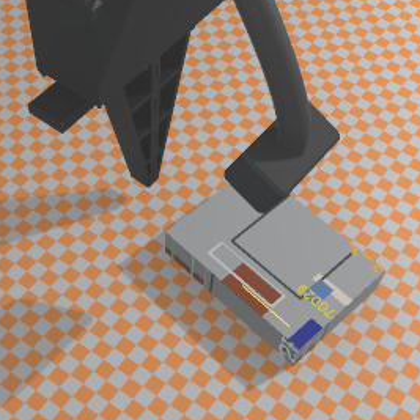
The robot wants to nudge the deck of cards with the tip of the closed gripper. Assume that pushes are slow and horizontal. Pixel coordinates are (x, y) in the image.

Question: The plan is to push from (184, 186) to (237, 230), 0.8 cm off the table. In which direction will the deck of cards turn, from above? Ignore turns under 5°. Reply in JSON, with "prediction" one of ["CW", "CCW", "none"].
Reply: {"prediction": "none"}
